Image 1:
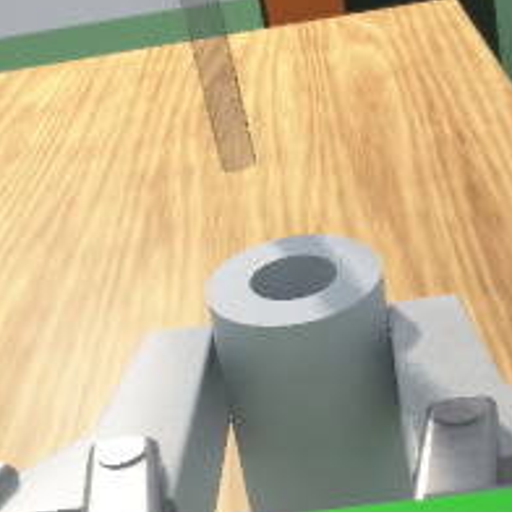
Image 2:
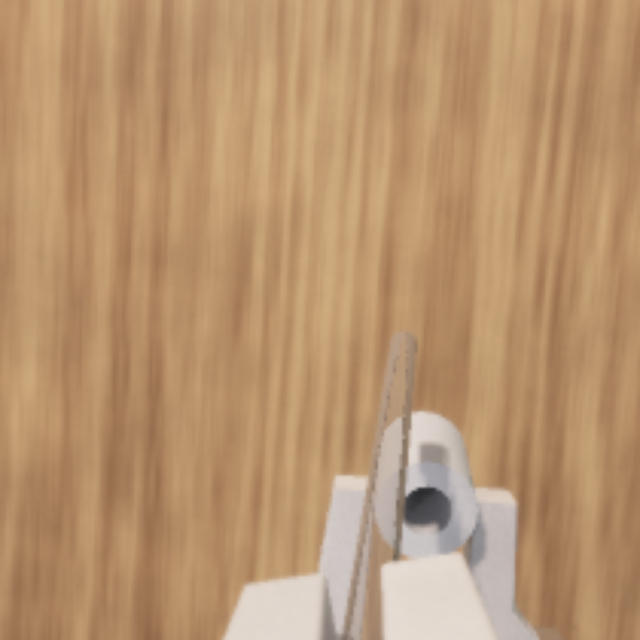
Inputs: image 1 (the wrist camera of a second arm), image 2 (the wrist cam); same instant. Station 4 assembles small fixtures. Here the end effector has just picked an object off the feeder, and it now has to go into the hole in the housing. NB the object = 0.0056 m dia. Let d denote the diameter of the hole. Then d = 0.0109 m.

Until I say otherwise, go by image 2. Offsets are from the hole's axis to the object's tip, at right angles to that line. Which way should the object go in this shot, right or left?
It should go right.
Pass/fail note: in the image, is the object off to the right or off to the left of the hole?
Off to the left
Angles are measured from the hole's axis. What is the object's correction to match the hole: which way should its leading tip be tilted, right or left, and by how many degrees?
Left, 3 degrees
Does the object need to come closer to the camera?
No.
